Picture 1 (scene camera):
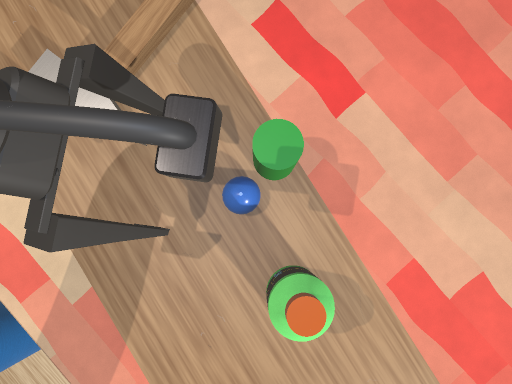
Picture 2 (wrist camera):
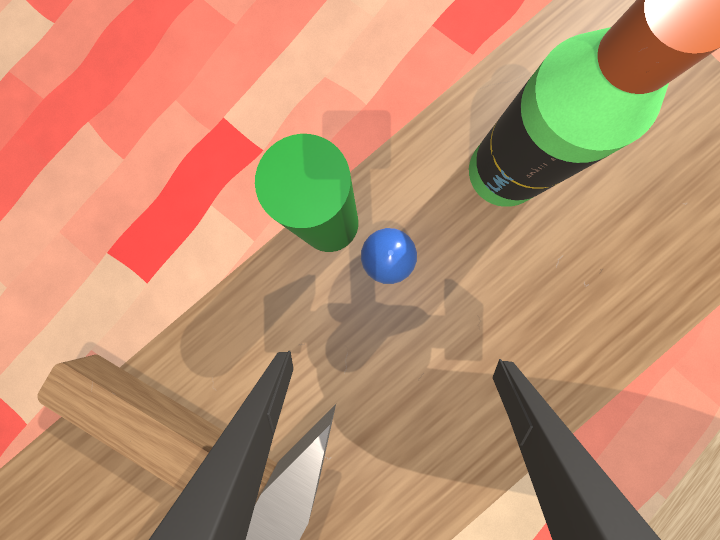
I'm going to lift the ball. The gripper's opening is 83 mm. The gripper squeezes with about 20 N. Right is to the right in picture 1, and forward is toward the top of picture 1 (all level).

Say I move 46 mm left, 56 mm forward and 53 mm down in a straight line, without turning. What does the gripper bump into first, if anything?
Nothing
